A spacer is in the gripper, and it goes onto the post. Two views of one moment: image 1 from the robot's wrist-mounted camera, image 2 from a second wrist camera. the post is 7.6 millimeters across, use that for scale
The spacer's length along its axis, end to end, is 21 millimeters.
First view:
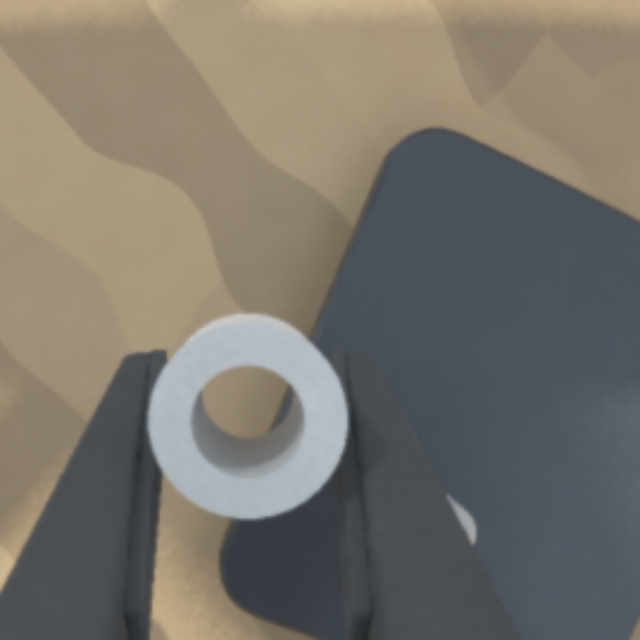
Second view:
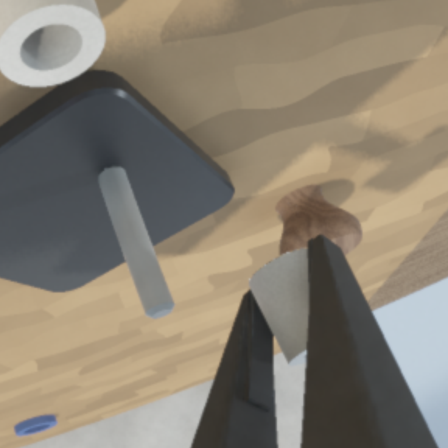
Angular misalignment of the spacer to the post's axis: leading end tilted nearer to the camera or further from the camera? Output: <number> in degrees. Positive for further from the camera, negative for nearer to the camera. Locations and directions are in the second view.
2
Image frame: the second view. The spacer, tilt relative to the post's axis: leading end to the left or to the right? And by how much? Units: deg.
Left, 2 deg
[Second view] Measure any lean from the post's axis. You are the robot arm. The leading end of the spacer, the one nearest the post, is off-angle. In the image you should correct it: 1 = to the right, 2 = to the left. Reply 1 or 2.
1
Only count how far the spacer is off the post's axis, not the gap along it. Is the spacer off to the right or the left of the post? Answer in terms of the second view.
It's off to the right.
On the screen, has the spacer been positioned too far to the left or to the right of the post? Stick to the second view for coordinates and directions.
It has been positioned too far to the right.
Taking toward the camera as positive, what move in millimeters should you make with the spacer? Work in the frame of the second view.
-1.3 mm
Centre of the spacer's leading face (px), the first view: (247, 392)
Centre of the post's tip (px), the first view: (449, 537)
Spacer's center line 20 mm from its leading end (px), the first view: (248, 419)
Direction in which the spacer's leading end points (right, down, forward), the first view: [0.01, -0.04, 1.00]
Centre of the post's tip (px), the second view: (161, 313)
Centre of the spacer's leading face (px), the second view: (282, 267)
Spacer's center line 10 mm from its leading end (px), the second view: (301, 304)
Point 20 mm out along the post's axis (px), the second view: (193, 391)
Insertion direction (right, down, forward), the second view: [-0.41, -0.83, 0.37]
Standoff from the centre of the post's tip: 0.0015 m
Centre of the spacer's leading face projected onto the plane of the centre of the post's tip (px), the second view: (280, 262)
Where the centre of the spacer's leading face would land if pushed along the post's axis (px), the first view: (247, 391)
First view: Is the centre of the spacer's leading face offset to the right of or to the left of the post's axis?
Left
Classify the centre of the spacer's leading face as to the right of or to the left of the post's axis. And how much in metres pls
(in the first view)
Left, 0.0246 m
